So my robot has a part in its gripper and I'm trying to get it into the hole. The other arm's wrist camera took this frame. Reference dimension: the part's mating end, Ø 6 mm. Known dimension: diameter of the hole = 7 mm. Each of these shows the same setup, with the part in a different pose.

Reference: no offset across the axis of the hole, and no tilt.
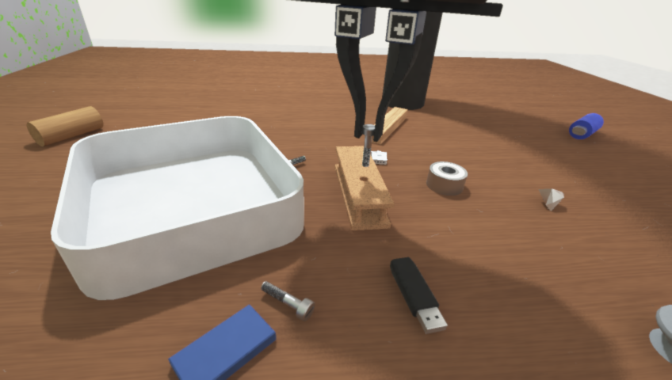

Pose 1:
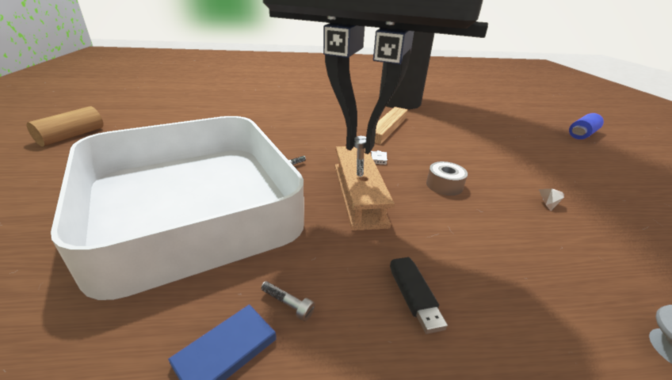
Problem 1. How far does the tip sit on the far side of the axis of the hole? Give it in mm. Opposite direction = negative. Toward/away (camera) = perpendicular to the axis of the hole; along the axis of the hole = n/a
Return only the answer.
1.0
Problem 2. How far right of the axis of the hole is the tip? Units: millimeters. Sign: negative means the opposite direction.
-3.6
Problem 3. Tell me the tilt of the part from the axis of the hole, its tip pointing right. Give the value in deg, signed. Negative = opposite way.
3.4
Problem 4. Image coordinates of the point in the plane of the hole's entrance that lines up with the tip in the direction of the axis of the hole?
(359, 177)

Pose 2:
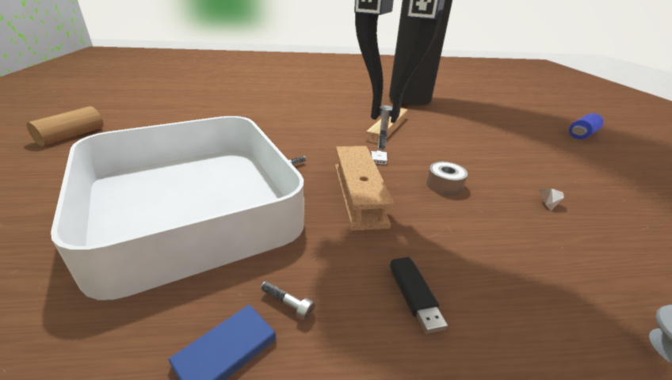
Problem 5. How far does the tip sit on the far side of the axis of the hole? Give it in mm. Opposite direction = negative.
6.6
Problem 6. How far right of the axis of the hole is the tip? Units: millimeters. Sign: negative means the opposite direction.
10.9
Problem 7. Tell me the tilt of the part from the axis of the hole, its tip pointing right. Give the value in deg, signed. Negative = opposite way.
0.5
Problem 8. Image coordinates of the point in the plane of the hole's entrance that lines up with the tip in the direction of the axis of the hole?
(377, 176)

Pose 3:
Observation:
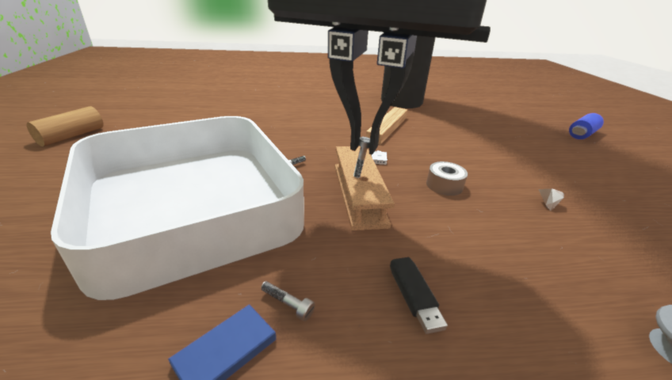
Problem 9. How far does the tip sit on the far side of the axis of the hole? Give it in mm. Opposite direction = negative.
1.5
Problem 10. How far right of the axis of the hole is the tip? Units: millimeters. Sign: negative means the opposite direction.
-6.2
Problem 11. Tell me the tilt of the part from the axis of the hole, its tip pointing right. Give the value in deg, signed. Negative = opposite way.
-7.9
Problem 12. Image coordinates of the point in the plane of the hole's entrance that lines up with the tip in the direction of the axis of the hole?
(356, 176)

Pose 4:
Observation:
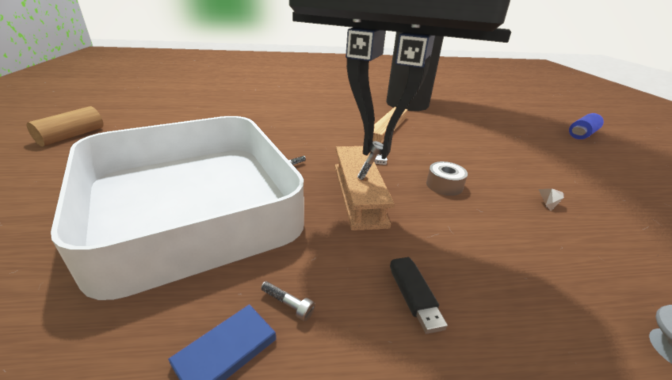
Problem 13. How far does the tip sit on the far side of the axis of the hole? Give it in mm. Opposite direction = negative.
-1.5
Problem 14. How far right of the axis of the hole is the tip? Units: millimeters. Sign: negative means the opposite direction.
-3.0
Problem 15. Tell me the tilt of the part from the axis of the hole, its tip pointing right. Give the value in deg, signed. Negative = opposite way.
-20.2
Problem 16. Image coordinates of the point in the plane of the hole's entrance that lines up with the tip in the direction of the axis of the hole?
(360, 179)

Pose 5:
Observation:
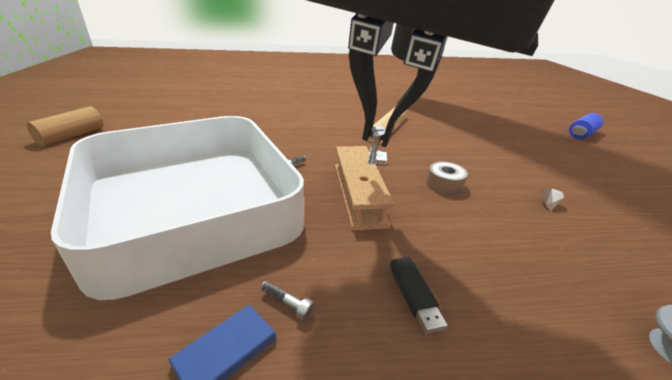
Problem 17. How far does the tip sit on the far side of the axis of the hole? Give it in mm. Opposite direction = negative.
2.6
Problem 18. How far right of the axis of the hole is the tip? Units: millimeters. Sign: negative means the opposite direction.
4.4
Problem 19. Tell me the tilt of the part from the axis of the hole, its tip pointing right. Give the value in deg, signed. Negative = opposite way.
-4.2
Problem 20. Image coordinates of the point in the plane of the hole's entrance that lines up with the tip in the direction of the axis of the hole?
(369, 177)

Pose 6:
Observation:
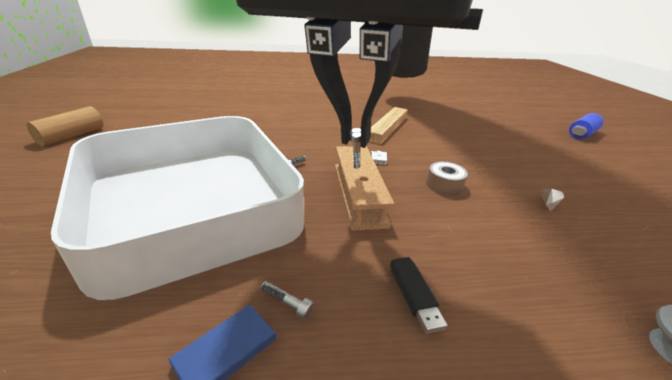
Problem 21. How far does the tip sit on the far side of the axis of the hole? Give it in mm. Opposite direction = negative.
0.5
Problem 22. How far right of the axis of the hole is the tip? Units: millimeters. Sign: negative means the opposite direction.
-6.6
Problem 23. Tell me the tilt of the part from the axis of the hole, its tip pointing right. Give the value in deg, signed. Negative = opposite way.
4.4
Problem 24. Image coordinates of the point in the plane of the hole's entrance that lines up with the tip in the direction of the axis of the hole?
(356, 177)
